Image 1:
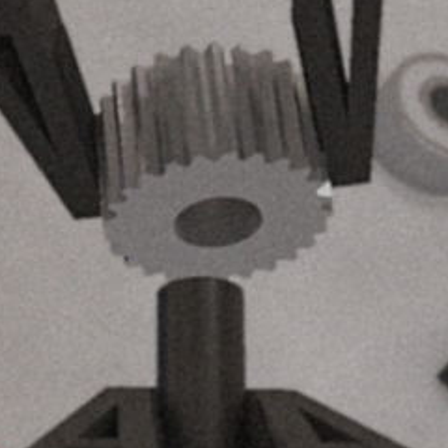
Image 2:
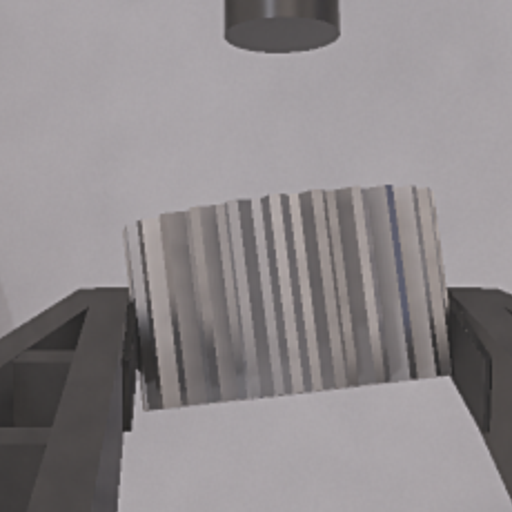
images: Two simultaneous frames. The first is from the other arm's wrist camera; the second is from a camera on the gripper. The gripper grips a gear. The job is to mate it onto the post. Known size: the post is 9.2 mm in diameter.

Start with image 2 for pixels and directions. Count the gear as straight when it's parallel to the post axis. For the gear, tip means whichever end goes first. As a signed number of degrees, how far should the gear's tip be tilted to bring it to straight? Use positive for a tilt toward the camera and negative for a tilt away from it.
-6.4°

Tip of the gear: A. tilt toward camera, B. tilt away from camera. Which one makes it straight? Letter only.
B

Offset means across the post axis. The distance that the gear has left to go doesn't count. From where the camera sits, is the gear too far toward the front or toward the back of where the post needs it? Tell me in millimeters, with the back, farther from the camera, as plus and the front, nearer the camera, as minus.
+8 mm

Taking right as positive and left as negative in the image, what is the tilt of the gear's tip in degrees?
-6.4°

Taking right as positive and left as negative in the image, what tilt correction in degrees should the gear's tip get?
6.4°
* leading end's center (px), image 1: (217, 222)
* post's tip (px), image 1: (200, 294)
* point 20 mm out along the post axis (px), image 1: (198, 125)
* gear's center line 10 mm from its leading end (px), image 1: (208, 150)
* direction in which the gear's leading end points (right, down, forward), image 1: [0.06, 0.87, -0.49]
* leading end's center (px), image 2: (277, 212)
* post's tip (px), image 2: (281, 35)
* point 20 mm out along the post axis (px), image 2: (284, 285)
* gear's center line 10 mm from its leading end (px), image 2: (292, 333)
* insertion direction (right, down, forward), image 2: [0.00, -0.98, 0.19]
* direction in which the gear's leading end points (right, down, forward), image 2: [-0.12, -0.99, 0.09]
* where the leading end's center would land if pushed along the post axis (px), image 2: (275, 67)
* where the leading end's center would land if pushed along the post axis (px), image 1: (219, 325)
